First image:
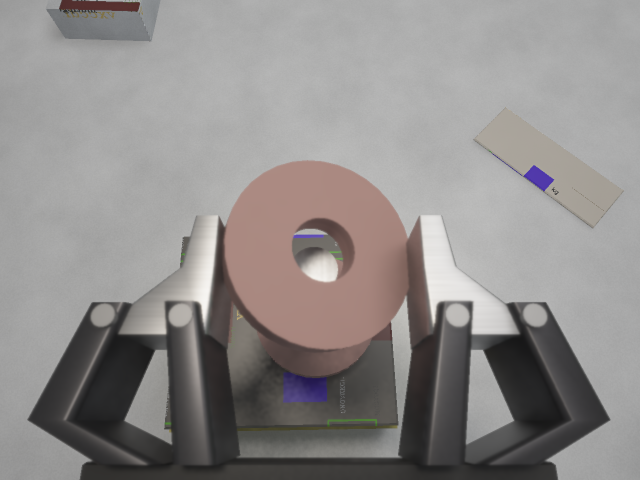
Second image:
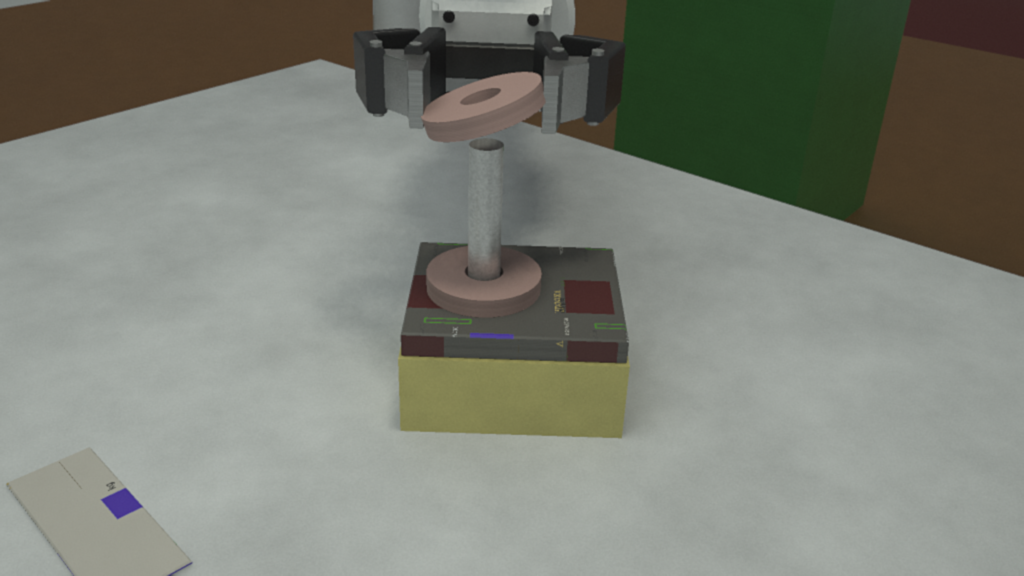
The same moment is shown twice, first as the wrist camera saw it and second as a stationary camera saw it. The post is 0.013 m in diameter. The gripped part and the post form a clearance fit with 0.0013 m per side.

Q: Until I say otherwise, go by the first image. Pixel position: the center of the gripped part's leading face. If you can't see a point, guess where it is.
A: (313, 258)
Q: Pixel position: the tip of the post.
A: (313, 269)
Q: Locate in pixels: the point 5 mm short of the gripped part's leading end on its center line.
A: (320, 252)
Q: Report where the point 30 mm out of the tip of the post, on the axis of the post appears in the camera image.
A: (312, 225)
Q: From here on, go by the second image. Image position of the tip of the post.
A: (486, 144)
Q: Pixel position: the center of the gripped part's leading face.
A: (486, 116)
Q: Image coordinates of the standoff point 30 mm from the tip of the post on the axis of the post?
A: (488, 65)
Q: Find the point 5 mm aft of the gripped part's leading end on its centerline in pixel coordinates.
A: (482, 103)
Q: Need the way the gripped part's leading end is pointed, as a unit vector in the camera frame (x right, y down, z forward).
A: [0.29, 0.85, 0.43]
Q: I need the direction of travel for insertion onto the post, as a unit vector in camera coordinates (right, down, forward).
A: [-0.03, 0.87, 0.49]
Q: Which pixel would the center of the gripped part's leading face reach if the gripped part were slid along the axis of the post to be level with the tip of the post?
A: (486, 143)
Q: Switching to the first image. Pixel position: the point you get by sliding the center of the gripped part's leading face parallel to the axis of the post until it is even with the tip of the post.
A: (314, 271)
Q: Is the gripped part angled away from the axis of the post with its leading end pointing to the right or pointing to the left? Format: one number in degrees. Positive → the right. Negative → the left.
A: -18
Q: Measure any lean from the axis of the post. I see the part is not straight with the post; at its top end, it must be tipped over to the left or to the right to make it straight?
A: It must be tipped to the left.
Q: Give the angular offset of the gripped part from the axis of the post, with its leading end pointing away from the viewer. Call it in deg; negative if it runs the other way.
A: 3
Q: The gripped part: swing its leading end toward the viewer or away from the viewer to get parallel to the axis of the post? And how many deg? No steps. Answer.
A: toward, 3 deg
